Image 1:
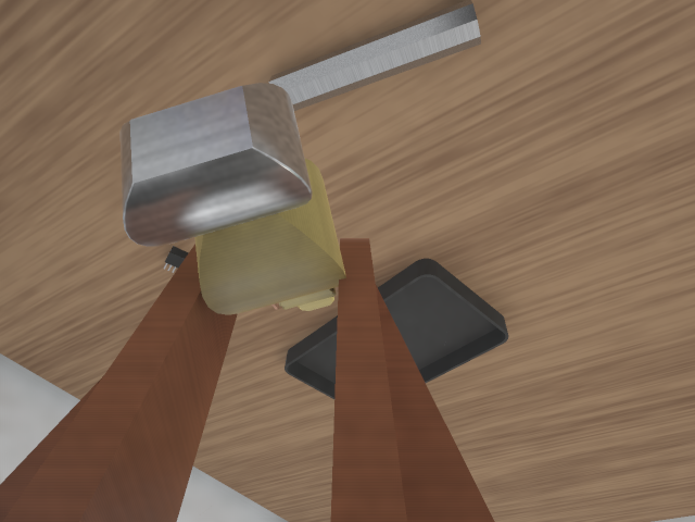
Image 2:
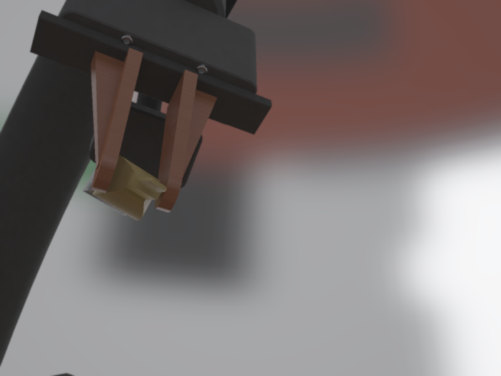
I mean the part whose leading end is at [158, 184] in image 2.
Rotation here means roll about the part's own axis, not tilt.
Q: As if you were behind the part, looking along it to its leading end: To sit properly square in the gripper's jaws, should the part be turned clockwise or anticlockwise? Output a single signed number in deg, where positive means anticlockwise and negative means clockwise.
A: -13

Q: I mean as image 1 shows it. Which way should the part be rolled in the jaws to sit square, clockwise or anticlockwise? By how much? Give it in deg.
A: Clockwise, 13°
